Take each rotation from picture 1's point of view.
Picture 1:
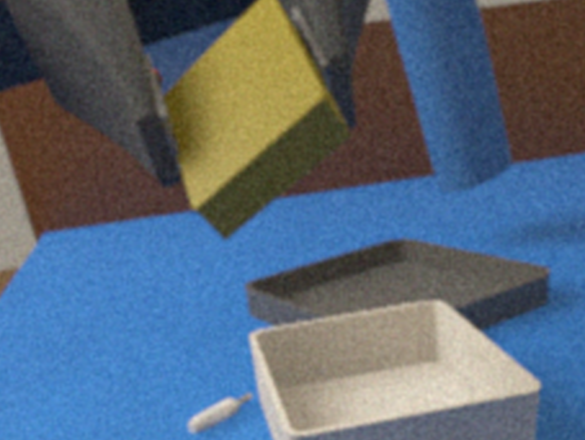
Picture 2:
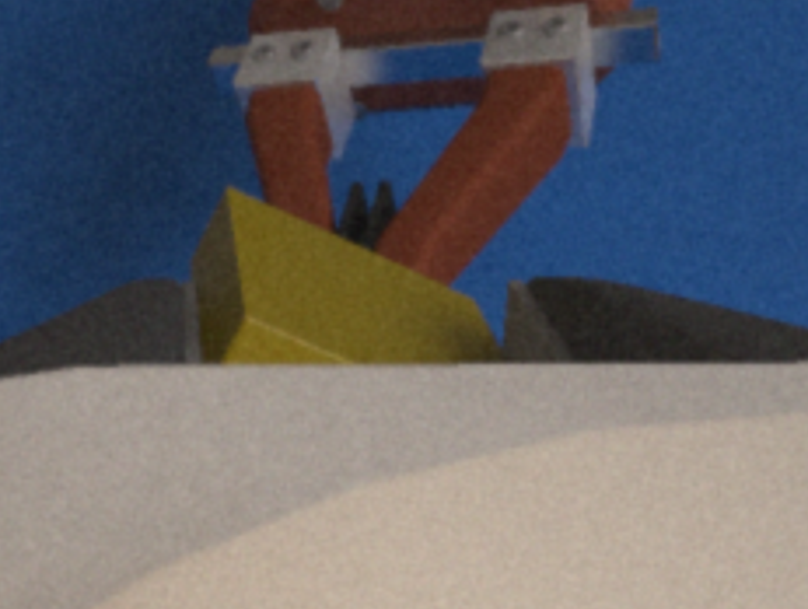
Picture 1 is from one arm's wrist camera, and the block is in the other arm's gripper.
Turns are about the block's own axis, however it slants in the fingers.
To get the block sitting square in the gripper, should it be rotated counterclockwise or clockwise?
clockwise
